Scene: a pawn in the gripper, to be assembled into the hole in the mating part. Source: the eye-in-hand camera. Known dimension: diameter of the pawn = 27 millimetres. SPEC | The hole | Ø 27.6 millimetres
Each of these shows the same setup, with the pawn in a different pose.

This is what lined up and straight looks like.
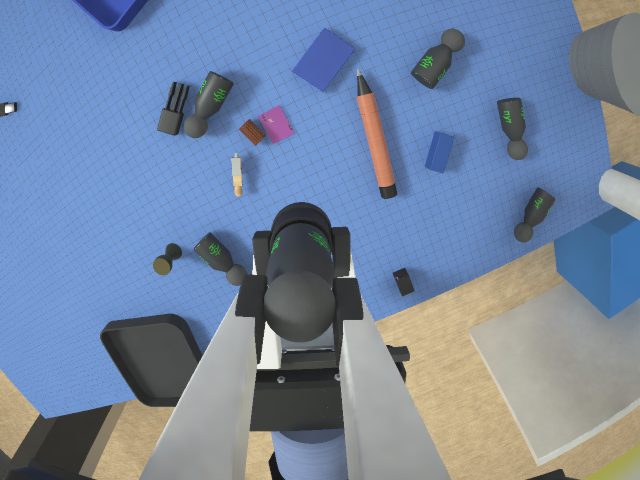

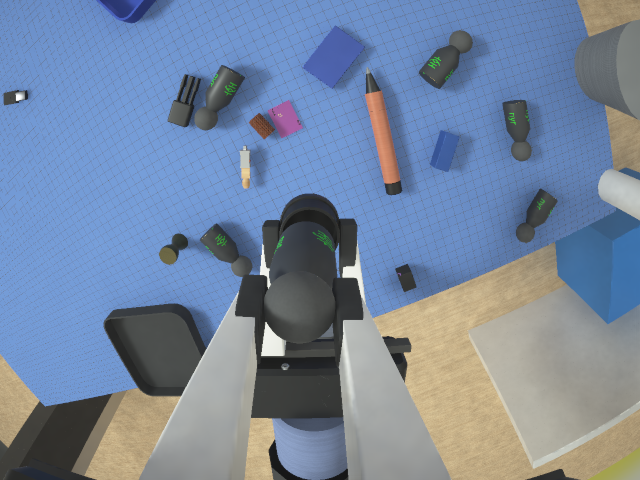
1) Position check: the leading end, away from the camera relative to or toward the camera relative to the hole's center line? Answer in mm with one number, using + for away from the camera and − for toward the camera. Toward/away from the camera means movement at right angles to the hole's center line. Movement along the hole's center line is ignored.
2
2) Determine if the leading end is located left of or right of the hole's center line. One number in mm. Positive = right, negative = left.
-2
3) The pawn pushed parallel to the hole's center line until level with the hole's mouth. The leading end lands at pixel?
(306, 240)
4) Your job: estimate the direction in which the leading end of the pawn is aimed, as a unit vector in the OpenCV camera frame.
[0.01, -0.34, 0.94]

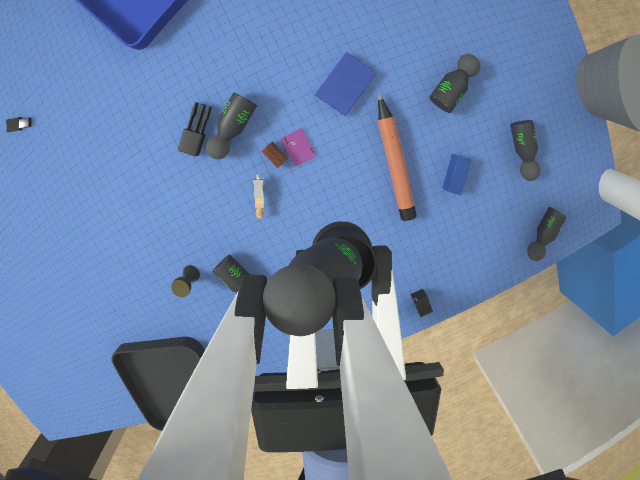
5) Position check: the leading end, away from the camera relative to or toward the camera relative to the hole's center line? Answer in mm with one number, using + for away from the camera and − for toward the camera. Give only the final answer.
-3
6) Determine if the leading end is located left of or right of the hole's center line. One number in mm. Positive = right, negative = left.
-6
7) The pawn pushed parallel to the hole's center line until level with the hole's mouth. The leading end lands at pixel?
(333, 262)
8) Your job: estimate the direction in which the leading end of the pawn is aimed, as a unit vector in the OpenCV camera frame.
[0.25, -0.15, 0.96]

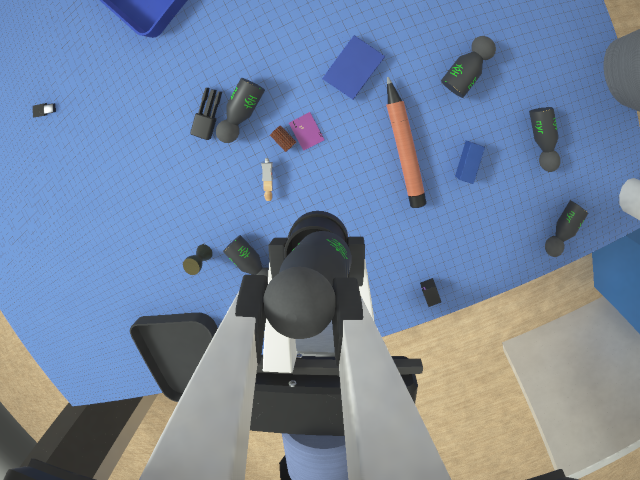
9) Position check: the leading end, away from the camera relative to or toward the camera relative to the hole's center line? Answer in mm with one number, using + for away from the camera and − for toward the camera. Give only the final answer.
-2
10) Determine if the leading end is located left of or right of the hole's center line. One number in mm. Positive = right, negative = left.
5
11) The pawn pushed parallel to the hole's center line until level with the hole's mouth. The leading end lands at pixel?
(324, 254)
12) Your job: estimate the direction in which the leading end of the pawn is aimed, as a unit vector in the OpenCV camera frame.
[0.15, -0.22, 0.96]

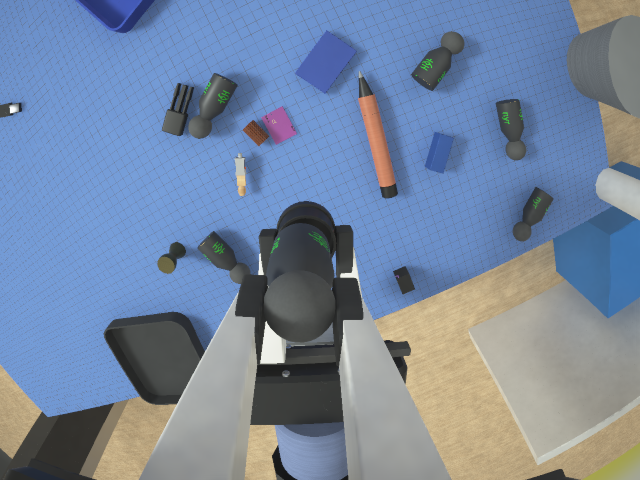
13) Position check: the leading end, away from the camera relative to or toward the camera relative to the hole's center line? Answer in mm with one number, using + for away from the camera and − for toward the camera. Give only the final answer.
-1
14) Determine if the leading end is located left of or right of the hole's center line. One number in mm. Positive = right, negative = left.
-2
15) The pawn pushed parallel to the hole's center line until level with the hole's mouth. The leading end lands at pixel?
(301, 242)
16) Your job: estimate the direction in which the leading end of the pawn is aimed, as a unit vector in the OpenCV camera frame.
[-0.04, -0.32, 0.95]

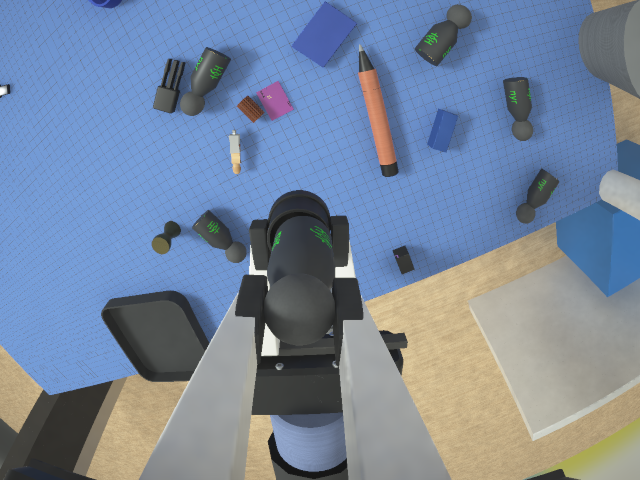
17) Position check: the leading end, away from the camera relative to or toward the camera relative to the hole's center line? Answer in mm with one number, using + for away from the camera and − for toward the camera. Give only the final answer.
0
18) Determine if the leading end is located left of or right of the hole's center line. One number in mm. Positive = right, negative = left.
2
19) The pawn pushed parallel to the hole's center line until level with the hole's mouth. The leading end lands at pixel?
(303, 240)
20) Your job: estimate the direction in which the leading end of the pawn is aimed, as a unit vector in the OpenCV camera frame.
[-0.02, -0.41, 0.91]

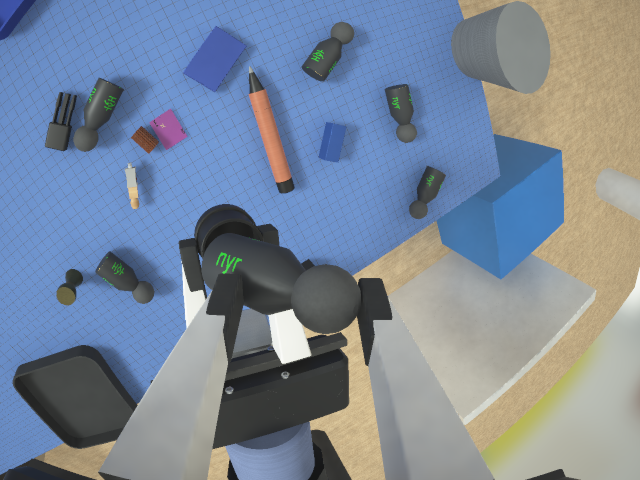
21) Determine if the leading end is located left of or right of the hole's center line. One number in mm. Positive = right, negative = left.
-6
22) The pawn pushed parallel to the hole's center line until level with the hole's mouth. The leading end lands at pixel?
(222, 255)
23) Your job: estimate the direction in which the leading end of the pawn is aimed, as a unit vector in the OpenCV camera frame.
[-0.80, -0.19, 0.57]

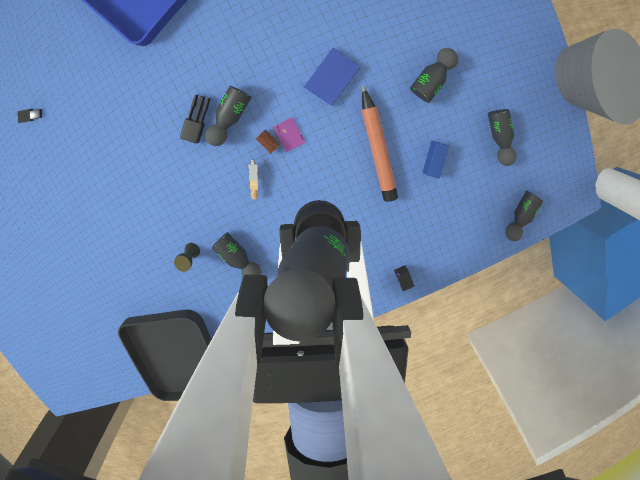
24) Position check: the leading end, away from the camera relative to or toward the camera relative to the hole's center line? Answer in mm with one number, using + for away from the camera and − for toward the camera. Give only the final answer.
-4
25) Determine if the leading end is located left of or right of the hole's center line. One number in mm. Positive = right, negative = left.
-1
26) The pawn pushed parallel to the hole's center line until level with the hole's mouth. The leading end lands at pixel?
(317, 230)
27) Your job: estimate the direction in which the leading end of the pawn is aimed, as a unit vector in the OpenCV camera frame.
[0.13, -0.28, 0.95]
